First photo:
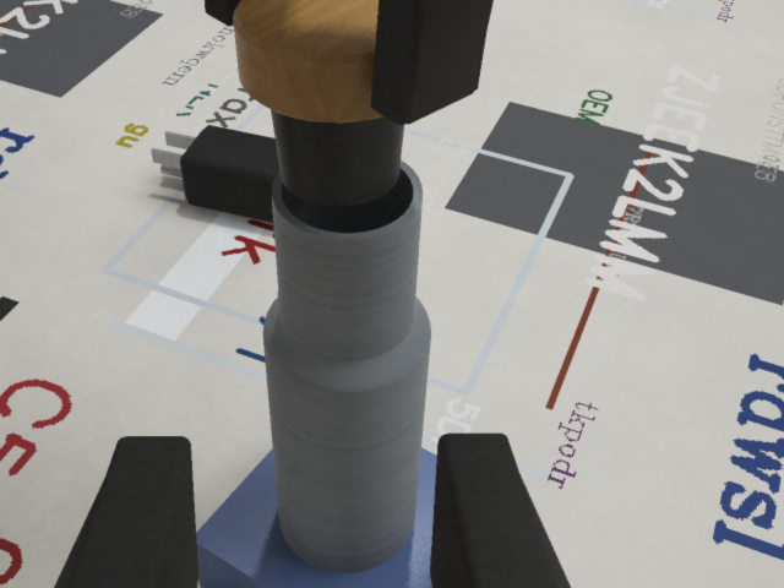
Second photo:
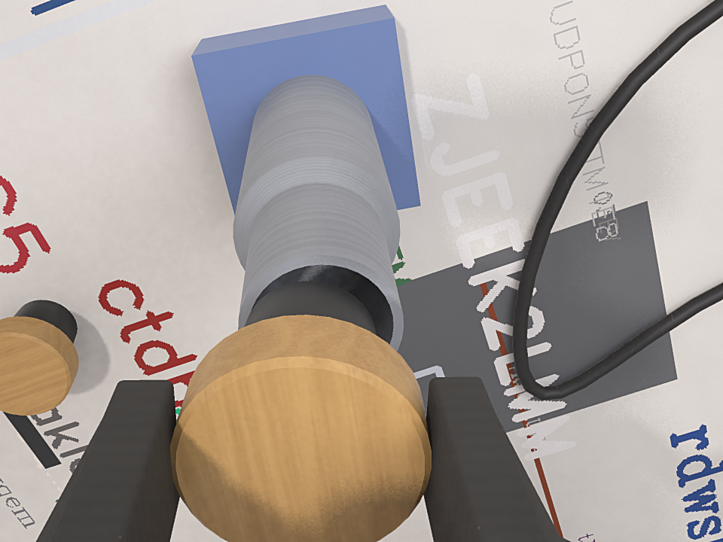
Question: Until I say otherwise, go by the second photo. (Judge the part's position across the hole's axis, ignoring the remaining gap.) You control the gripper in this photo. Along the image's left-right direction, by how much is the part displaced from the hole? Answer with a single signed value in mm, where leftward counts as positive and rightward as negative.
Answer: +2.1 mm
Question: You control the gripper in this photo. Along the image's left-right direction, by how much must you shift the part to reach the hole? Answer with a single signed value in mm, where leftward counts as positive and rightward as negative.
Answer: -2.1 mm
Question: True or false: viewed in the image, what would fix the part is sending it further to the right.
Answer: True
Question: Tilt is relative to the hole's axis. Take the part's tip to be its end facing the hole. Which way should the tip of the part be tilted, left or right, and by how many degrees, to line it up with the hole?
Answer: Left, 3 degrees
